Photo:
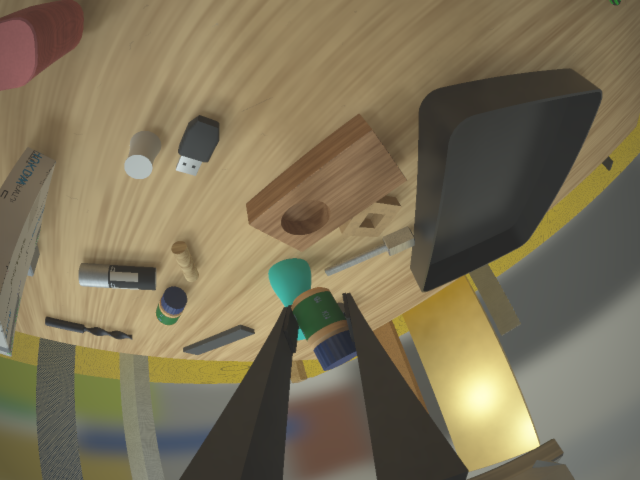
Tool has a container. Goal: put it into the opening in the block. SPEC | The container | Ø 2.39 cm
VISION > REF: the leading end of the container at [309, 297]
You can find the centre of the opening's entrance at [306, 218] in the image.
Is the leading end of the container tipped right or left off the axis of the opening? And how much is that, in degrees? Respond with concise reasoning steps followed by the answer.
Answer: Leading end at [309, 297]
30 mm back along its center line: [334, 344]
If it were straight, that would be at [324, 347]
The difference has a component of 10.9 px right
At about 1.94 px/mm, that's 10.9 / 1.94 = 5.6 mm
Its tail end leans asin(5.6 / 30) = 11° that way, so its leading end points left
Final answer: left, 11 deg

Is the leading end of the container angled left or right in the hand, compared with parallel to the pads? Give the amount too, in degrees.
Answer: left, 17 deg

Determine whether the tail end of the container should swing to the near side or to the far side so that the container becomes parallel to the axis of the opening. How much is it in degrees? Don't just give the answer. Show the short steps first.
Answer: If it were straight, the container would be seen about 66° from end-on
It's seen about 68° from end-on
Its tail end leans 68 - 66 = 2° to the far side, so its leading end points to the near side
Final answer: near side, 2 deg

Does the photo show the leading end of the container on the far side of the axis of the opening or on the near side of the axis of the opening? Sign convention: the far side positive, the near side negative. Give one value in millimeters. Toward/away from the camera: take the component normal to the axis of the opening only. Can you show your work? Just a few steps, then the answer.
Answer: Leading end at [309, 297], opening at [306, 218]
Gap along the axis ≈ 48.6 mm
Pushed straight in, it lands at [290, 231]
Its miss has a component of 7.1 px to the far side
Scale that way ≈ 0.98 px/mm
Offset = 7.1 / 0.98 = 7.2 mm
Final answer: 7.2

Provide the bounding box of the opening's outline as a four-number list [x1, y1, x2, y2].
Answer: [280, 200, 330, 235]

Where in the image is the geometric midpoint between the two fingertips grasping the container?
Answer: [319, 310]

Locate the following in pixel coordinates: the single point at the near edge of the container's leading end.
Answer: [306, 290]

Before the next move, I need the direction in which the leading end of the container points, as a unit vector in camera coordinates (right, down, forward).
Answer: [-0.45, -0.73, 0.51]
